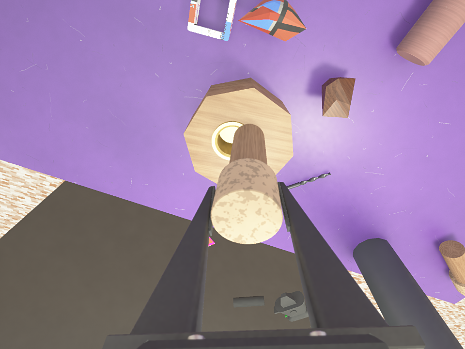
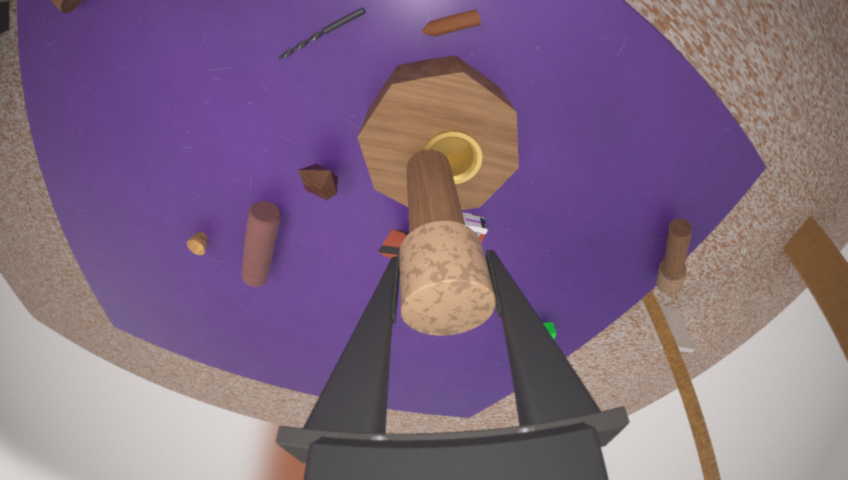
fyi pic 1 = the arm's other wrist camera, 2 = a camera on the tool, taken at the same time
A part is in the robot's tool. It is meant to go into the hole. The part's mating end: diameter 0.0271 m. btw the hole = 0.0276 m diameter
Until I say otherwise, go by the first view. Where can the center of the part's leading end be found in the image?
[248, 138]
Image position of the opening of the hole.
[232, 142]
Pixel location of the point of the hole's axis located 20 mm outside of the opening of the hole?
[232, 151]
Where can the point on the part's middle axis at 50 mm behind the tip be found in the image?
[248, 166]
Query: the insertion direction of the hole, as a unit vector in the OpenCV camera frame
[0.01, -0.52, 0.86]
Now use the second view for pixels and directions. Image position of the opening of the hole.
[452, 159]
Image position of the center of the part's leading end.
[428, 168]
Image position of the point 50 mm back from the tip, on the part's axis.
[436, 220]
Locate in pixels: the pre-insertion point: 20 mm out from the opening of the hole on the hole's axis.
[454, 176]
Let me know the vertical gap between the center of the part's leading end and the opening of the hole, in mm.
3.3 mm
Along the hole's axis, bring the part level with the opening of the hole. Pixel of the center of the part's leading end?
[428, 166]
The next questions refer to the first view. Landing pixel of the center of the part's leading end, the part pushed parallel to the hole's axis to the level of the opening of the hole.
[248, 137]
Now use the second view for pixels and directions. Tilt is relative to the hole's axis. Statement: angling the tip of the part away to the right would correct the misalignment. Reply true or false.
true
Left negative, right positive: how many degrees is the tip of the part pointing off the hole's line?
-3°
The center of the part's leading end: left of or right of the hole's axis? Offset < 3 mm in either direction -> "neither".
Left
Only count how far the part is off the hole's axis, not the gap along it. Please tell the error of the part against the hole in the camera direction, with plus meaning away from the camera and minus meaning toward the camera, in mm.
+3.2 mm
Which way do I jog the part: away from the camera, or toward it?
toward
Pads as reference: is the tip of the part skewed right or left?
Left
